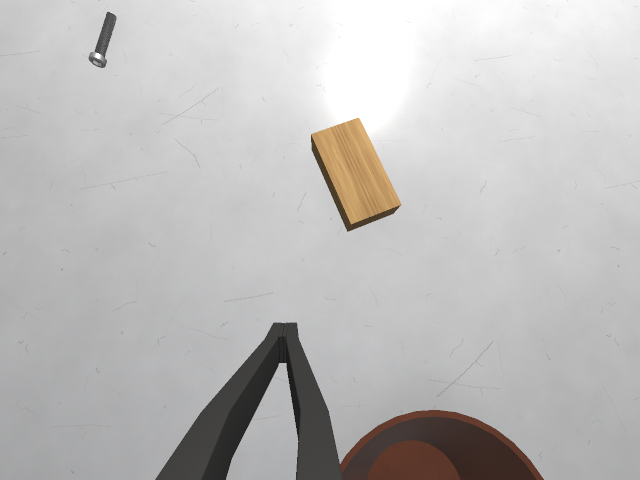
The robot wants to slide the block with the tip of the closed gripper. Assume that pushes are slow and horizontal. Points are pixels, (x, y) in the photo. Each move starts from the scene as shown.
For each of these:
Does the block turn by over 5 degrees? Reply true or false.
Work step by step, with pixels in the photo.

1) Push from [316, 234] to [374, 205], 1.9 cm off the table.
Center of mass: [353, 175]
Looking along the push, its line passes 3.2 cm right of the center of mass.
Pushing on the right turns it counterclockwise.
Answer: true

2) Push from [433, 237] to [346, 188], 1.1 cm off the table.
Center of mass: [353, 175]
Looking along the push, its line passes 1.2 cm left of the center of mass.
Pushing on the left turns it clockwise.
Answer: true

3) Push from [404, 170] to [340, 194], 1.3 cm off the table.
Center of mass: [353, 175]
Looking along the push, its line passes 1.2 cm left of the center of mass.
Pushing on the left turns it clockwise.
Answer: true

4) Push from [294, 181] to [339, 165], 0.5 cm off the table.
Center of mass: [353, 175]
Looking along the push, its line passes 1.5 cm left of the center of mass.
Pushing on the left turns it clockwise.
Answer: true

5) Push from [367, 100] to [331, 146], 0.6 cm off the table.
Center of mass: [353, 175]
Looking along the push, its line passes 3.0 cm right of the center of mass.
Pushing on the right turns it counterclockwise.
Answer: true

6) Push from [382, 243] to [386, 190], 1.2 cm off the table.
Center of mass: [353, 175]
Looking along the push, its line passes 2.8 cm right of the center of mass.
Pushing on the right turns it counterclockwise.
Answer: true

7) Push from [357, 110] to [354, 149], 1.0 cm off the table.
Center of mass: [353, 175]
Looking along the push, its line passes 0.1 cm right of the center of mass.
That leaves almost no lever to turn it.
Answer: false

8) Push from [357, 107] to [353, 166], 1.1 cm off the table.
Center of mass: [353, 175]
The line of the push goes through the center of mass.
That leaves almost no lever to turn it.
Answer: false
